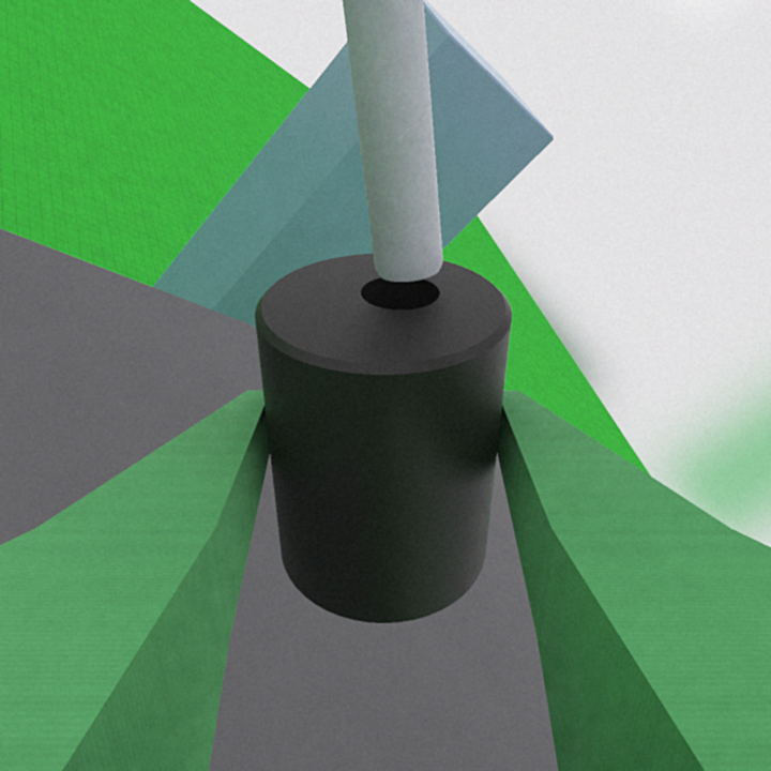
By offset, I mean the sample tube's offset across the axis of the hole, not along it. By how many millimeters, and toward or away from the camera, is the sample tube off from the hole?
2 mm away from the camera.
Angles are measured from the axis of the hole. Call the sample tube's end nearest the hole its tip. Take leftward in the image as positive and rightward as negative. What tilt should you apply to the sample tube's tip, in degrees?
7°
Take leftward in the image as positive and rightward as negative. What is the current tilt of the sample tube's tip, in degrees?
-7°
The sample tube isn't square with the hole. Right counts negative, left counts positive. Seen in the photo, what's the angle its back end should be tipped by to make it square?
-7°
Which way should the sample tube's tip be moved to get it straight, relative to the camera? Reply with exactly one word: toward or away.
away
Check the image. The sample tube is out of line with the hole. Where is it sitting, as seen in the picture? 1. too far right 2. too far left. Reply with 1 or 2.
1
